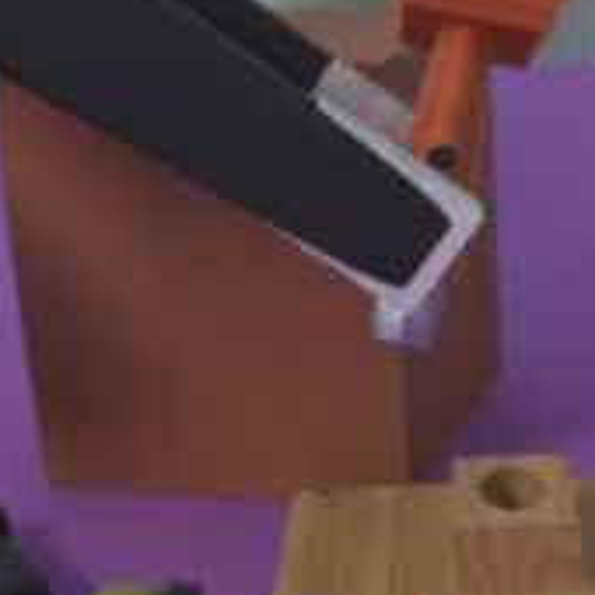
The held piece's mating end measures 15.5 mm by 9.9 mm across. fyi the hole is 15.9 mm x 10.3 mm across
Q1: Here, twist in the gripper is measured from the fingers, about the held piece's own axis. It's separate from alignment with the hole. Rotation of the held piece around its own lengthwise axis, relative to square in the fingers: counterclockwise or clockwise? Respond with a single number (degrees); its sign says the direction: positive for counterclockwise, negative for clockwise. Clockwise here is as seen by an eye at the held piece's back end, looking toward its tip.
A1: -3

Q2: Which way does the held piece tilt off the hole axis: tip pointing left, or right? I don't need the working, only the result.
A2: Left

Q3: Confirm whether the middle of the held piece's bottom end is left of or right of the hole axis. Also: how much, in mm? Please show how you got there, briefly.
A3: Tip at [399, 345], hole at [513, 486]
Gap along the axis ≈ 25.4 mm
Pushed straight in, it lands at [409, 504]
Its miss has a component of 105.3 px left
Scale that way ≈ 6.58 px/mm
Offset = 105.3 / 6.58 = 16.0 mm
=> Left, 16.0 mm

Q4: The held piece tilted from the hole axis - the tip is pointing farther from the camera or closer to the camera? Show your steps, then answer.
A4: If it were straight, the held piece would be seen about 70° from end-on
It's seen about 94° from end-on
Its back end leans 94 - 70 = 24° farther from the camera, so its tip points closer to the camera
=> Closer

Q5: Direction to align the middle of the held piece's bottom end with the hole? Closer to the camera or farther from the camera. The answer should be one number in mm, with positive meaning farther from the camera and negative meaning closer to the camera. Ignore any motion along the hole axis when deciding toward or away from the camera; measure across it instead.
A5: 4.6

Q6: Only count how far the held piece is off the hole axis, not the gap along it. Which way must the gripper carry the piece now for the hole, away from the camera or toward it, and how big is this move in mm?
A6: Away from the camera, 4.6 mm.

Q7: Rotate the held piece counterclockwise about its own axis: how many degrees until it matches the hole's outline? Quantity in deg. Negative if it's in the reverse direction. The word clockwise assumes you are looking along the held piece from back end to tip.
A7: 0
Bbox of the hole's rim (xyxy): [480, 465, 547, 509]
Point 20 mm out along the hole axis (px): [510, 364]
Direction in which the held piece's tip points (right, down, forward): [-0.21, 0.98, 0.05]
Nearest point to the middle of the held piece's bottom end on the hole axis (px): [509, 330]
